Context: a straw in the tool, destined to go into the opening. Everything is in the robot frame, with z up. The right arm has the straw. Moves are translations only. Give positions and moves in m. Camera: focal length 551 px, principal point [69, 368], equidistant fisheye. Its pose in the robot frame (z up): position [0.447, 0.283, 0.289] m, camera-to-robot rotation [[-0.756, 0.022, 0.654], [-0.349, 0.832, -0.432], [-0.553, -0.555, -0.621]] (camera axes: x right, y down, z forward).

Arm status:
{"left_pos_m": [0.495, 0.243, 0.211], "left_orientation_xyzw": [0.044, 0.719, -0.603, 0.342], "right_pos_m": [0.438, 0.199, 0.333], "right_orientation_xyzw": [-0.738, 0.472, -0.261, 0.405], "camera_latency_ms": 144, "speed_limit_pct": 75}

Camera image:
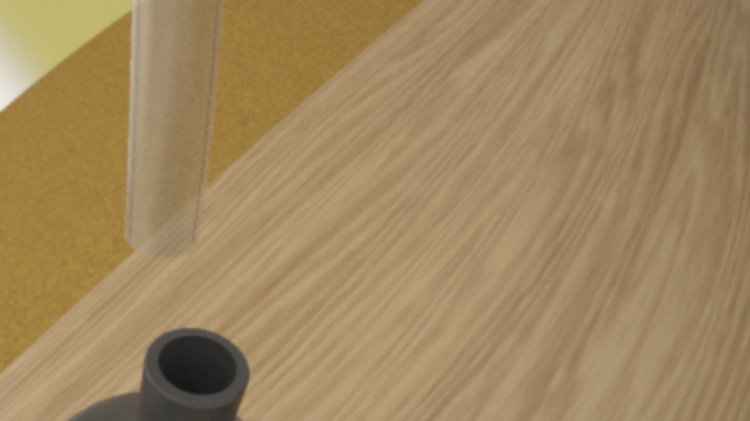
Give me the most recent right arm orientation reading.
[-0.738, 0.472, -0.261, 0.405]
